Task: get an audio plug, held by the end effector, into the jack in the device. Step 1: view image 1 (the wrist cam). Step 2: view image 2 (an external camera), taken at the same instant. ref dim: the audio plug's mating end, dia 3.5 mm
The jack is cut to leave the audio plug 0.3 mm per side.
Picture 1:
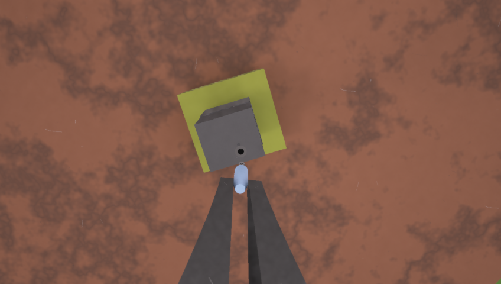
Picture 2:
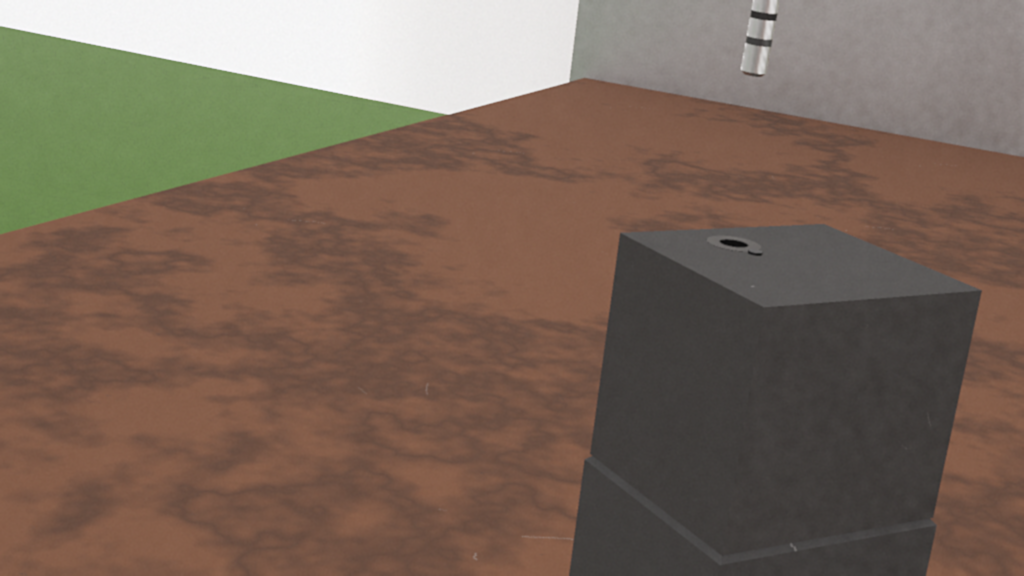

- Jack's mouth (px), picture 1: (240, 151)
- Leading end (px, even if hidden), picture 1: (241, 164)
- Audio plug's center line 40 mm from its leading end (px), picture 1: (240, 188)
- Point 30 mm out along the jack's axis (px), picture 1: (240, 164)
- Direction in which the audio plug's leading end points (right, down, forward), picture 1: [-0.01, -0.21, 0.98]
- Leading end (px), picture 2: (752, 75)
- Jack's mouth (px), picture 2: (733, 243)
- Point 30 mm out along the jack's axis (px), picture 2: (767, 30)
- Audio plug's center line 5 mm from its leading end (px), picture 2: (759, 38)
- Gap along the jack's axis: 24 mm
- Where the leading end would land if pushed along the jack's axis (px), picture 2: (726, 240)
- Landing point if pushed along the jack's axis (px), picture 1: (241, 153)
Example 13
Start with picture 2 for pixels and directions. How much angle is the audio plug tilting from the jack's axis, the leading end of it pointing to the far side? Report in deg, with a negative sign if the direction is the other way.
0.2
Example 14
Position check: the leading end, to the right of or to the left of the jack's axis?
Left
